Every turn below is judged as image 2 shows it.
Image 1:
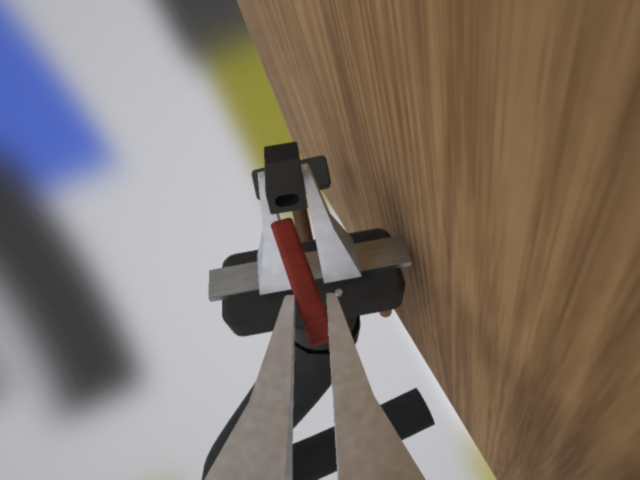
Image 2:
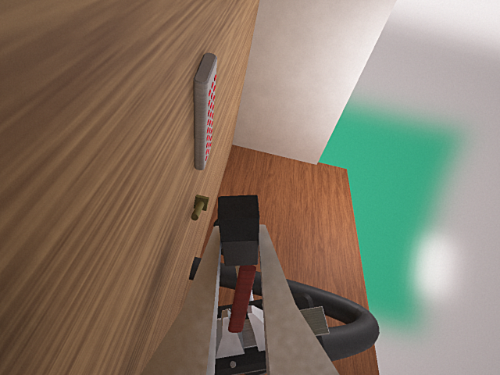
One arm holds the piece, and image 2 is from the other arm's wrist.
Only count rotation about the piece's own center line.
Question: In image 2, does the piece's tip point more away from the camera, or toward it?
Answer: toward
